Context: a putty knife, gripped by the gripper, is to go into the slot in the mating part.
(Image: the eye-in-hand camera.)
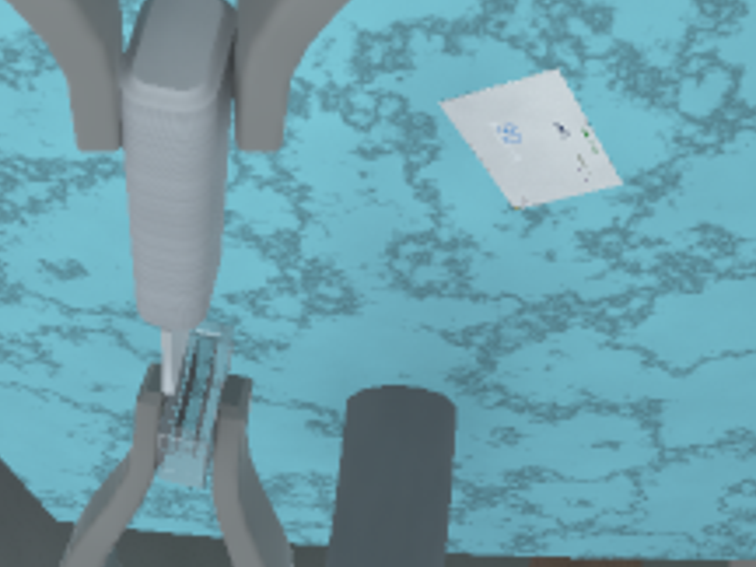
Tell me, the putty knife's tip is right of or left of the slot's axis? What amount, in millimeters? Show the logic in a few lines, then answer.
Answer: Tip at (179, 363), slot at (196, 379)
Gap along the axis ≈ 9.2 mm
Pushed straight in, it lands at (179, 378)
Its miss has a component of 17.5 px left
Scale that way ≈ 4.31 px/mm
Offset = 17.5 / 4.31 = 4.1 mm
=> Left, 4.1 mm
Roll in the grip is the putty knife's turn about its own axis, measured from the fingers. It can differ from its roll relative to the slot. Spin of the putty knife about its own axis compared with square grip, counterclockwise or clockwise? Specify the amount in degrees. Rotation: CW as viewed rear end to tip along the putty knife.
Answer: Clockwise, 14 degrees
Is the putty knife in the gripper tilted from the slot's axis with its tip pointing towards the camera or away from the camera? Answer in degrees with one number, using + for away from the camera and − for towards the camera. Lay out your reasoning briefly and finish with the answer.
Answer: If it were straight, the putty knife would be seen about 22° from end-on
It's seen about 22° from end-on
Its rear end leans 22 - 22 = 0°
=> 0
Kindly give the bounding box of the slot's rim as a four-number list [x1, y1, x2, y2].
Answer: [175, 332, 217, 428]
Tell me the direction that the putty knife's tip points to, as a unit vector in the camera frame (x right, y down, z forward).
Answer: [0.03, 0.51, 0.86]
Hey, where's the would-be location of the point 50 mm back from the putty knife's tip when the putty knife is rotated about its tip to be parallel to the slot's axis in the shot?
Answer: (179, 262)
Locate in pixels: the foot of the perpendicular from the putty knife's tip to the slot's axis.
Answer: (197, 364)
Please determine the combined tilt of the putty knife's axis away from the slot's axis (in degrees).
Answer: 0 degrees
